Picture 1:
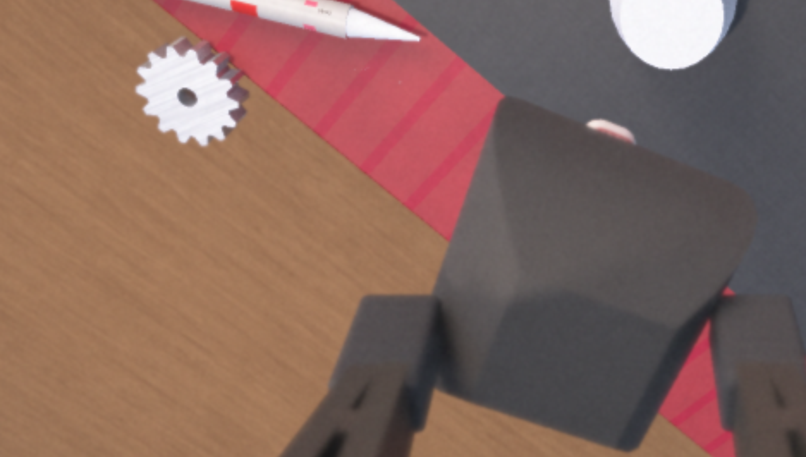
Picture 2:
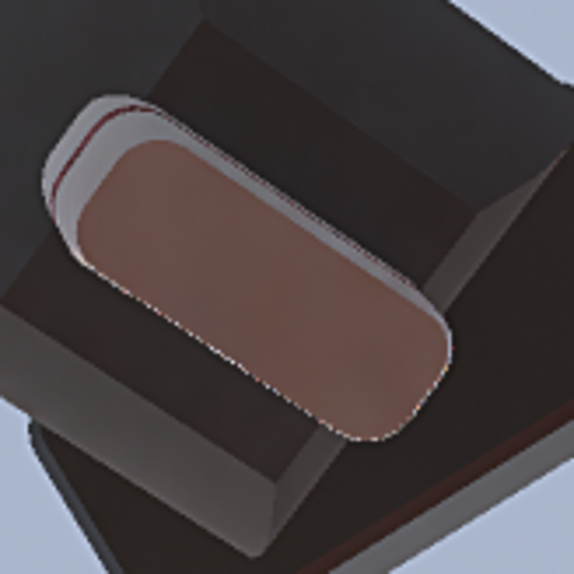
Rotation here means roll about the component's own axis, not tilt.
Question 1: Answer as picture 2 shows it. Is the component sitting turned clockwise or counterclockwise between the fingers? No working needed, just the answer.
counterclockwise
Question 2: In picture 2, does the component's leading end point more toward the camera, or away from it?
toward
